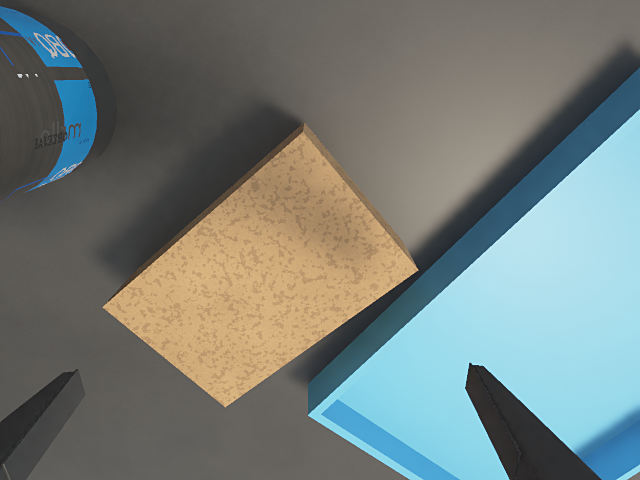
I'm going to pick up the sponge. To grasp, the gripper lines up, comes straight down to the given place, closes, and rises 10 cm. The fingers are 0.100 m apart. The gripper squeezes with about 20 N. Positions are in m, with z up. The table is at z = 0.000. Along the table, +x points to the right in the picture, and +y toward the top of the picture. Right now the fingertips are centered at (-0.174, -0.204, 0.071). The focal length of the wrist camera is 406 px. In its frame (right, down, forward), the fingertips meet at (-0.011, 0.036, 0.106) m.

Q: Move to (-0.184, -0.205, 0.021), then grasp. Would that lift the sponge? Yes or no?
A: No

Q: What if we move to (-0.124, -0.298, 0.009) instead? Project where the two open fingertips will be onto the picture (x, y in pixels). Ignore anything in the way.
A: (294, 445) and (497, 441)

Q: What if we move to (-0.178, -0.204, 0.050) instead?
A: (105, 334) and (431, 330)

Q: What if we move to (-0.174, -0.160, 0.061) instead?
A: (61, 208) and (478, 204)
